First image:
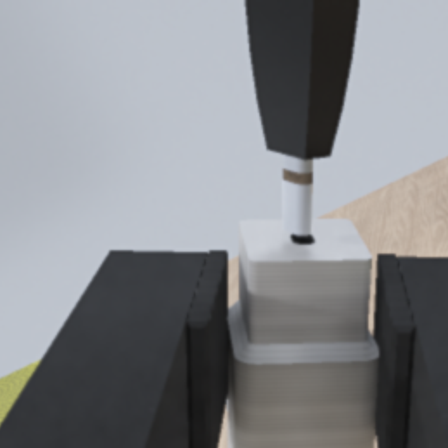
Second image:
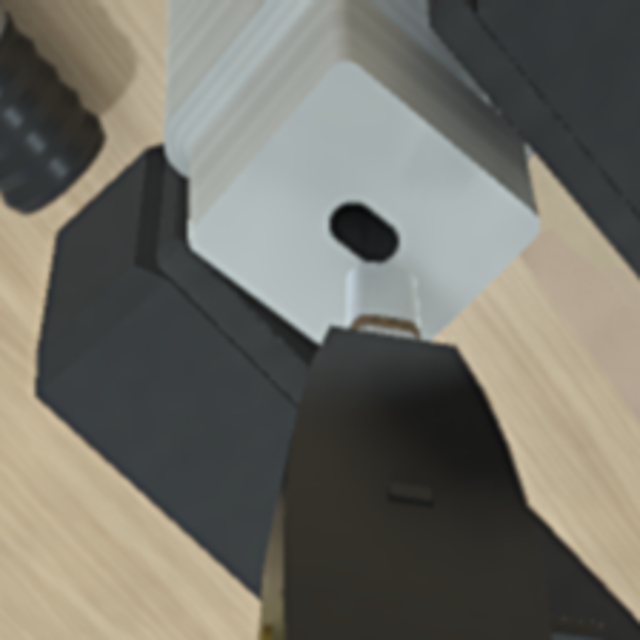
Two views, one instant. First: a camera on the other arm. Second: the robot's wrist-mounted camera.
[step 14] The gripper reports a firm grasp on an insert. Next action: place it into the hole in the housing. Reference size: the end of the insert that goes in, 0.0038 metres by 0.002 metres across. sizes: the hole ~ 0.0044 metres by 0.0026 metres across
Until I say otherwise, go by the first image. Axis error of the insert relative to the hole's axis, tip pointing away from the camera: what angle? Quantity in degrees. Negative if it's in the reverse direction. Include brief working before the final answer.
If it were straight, the insert would be seen about 73° from end-on
It's seen about 75° from end-on
Its back end leans 75 - 73 = 2° away from the camera, so its tip points towards the camera
Answer: -2
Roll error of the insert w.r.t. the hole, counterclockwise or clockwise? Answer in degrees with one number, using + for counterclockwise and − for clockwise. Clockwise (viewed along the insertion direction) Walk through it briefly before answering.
Across its tip, its midline runs from (289, 232) to (304, 229)
Matched to the hole, that would run from (287, 231) to (306, 231)
So it's rolled about 30° counterclockwise
Answer: 30
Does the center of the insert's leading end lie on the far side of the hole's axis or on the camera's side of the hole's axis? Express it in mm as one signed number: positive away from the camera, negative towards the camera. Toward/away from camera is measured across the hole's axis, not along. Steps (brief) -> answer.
The first image: tip at (297, 231), hole at (302, 238)
The second image: tip at (381, 281), hole at (364, 233)
Let g be the gap along the axis, d the offset away from the first image's camera, and s the offset to the right in the first image
s ≈ -0.6 mm
In the first image it looks 0.8 mm out along the axis: 0.95 g + 0.3 d = 0.8
In the second image it looks 2.6 mm out along the axis: 0.49 g - 0.72 d - 0.49 s = 2.6
Solving: g = 1.5 mm, d = -2.2 mm
Answer: -2.2
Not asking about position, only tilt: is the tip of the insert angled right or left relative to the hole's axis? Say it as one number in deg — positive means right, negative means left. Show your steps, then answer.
Tip at (297, 231)
20 mm back along its center line: (300, 33)
If it were straight, that would be at (301, 34)
The difference has a component of 1.8 px left
At about 10.06 px/mm, that's 1.8 / 10.06 = 0.2 mm
Its back end leans asin(0.2 / 20) = 1° that way, so its tip points right
Answer: 1
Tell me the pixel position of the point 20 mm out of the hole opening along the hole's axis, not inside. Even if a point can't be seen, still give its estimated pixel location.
(307, 47)
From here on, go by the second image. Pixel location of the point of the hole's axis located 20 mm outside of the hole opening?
(385, 450)
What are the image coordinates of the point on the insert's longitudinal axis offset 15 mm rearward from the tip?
(389, 437)
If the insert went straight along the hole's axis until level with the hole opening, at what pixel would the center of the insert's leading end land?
(380, 266)
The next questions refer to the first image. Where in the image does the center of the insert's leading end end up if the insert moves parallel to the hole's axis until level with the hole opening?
(296, 244)
